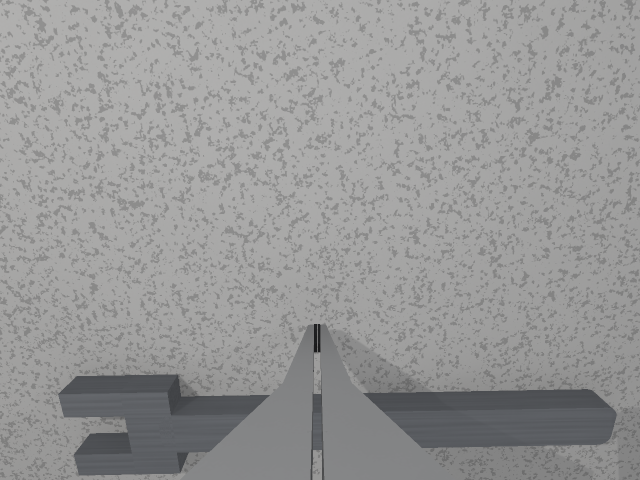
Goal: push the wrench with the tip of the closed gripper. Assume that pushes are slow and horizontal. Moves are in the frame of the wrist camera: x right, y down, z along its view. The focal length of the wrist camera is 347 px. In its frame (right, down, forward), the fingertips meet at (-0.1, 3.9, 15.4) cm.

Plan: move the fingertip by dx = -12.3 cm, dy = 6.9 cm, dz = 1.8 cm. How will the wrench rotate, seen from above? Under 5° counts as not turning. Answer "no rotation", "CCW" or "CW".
CCW

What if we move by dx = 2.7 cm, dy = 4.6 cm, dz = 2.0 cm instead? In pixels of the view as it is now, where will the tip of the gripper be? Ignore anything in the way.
(370, 409)

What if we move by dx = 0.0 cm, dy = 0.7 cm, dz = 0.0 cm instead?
(317, 344)

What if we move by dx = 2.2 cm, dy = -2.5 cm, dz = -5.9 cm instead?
(395, 293)
